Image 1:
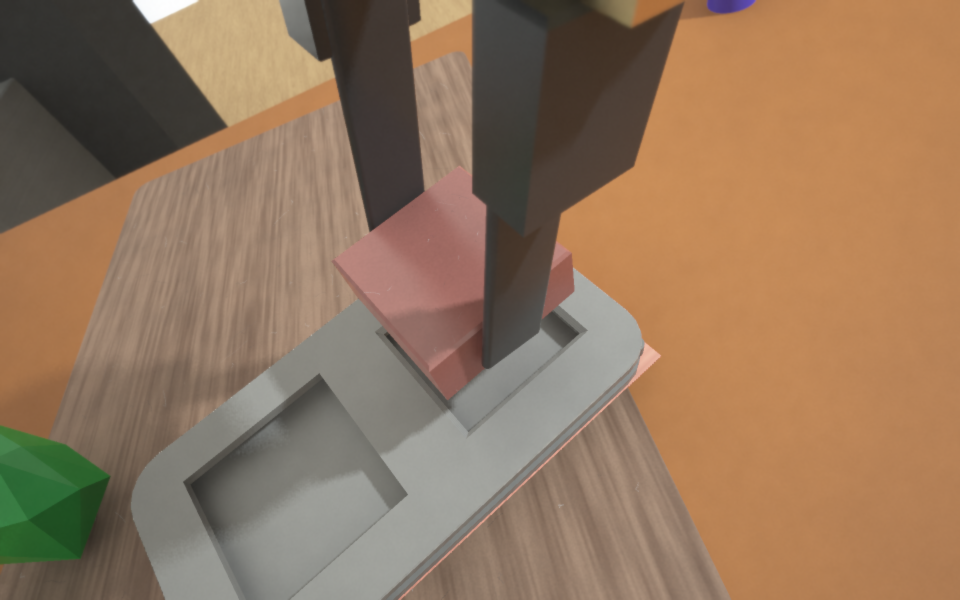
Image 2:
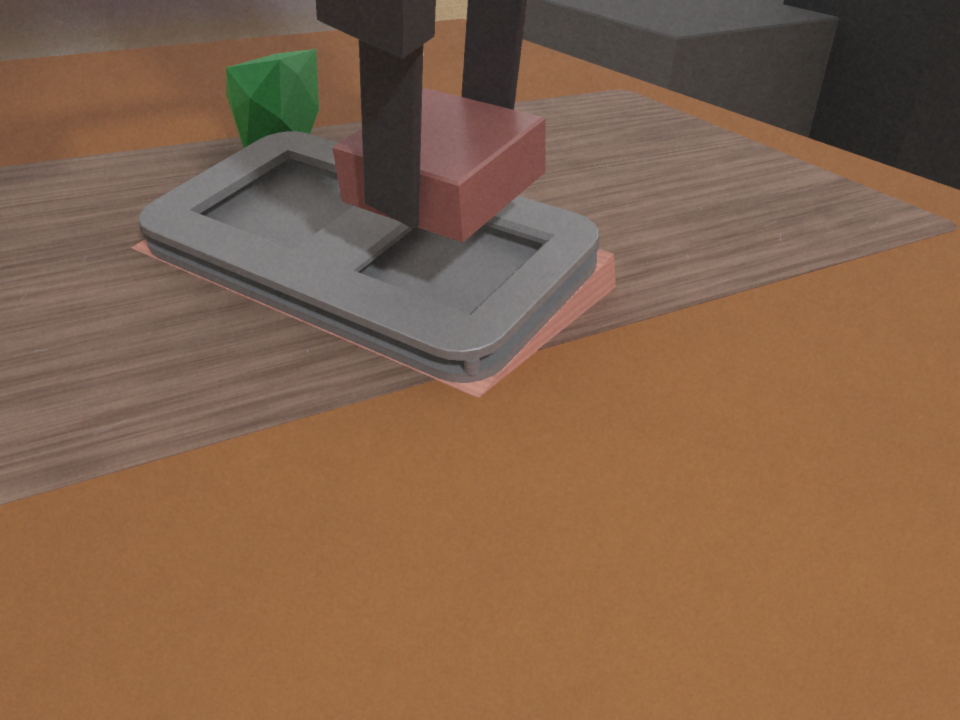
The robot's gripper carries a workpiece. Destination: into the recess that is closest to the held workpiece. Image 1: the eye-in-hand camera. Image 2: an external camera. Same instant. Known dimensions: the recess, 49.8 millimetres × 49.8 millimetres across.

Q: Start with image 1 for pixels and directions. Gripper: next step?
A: It's lined up and straight, so push it straight in.
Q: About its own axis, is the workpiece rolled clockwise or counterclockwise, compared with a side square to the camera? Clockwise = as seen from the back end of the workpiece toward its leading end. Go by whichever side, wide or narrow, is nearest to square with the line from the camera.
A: counterclockwise
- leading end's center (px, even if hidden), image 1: (461, 295)
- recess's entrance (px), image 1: (477, 331)
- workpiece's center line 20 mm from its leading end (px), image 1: (446, 258)
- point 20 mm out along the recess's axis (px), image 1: (465, 302)
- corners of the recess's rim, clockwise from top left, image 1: (382, 331), (485, 249), (579, 330), (467, 430)
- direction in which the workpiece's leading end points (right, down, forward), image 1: [0.18, 0.51, 0.84]
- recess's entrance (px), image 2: (451, 250)
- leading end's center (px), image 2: (445, 189)
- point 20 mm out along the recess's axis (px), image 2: (446, 201)
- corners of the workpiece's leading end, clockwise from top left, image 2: (346, 203), (430, 144), (541, 175), (462, 242)
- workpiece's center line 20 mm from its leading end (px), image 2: (440, 134)
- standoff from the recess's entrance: 25 mm
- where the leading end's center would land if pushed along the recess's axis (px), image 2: (450, 250)
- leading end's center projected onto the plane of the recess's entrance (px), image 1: (476, 331)
